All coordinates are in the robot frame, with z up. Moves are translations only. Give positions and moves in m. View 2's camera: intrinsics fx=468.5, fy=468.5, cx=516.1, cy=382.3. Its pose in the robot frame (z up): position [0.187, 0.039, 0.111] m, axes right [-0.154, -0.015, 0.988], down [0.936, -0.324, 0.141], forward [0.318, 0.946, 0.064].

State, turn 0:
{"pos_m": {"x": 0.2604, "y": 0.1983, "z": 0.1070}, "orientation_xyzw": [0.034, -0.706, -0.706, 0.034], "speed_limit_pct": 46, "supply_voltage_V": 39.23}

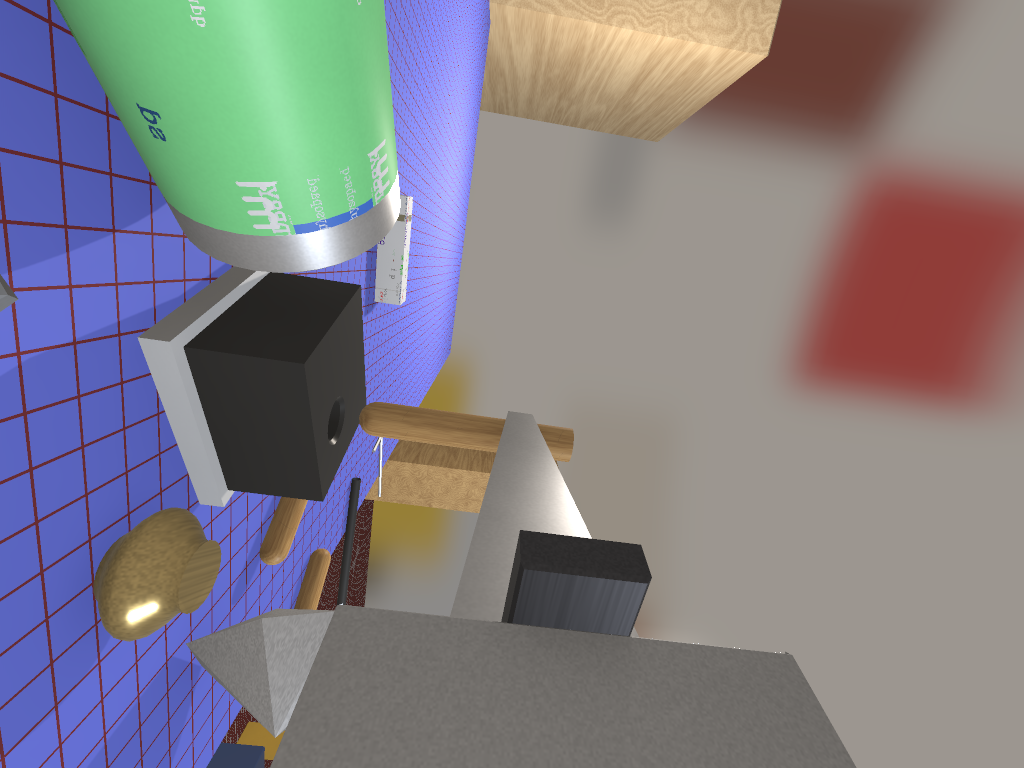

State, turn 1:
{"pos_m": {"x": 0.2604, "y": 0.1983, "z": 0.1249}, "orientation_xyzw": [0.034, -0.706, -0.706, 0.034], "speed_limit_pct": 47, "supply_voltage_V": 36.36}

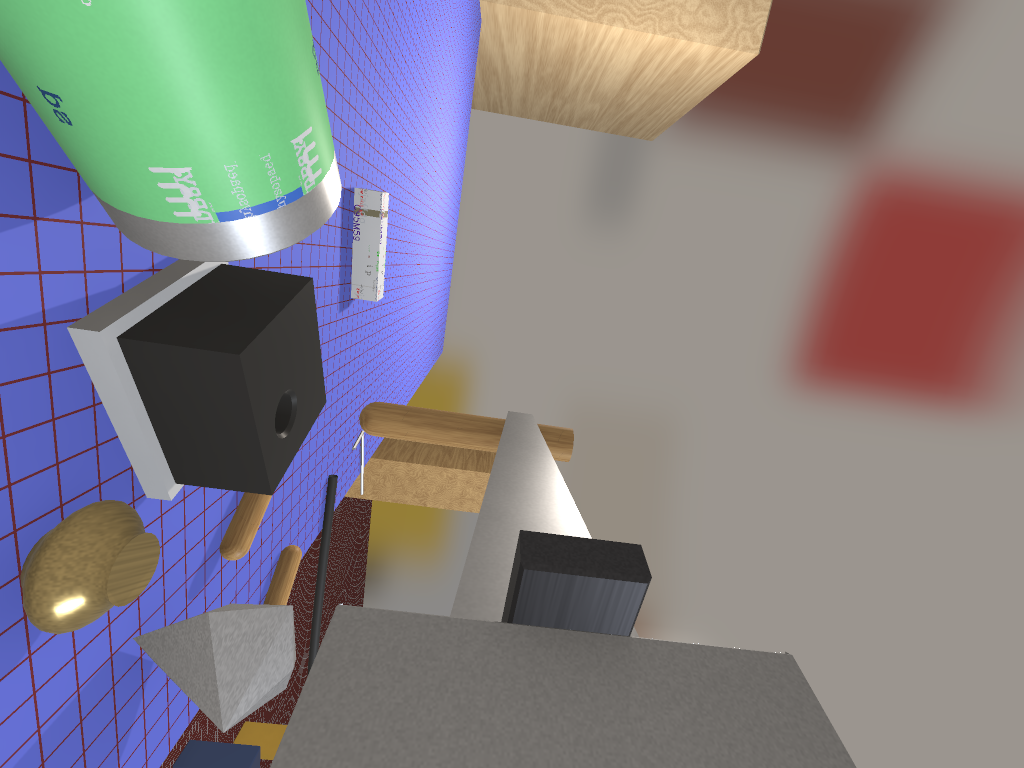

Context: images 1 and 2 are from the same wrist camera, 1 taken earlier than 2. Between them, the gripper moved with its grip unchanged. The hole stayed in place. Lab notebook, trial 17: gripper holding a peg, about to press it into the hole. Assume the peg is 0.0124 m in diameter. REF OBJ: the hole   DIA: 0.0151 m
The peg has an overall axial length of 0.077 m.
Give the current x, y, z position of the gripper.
{"x": 0.2604, "y": 0.1983, "z": 0.1249}
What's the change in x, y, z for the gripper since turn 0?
{"x": 0.0000, "y": 0.0000, "z": 0.0179}
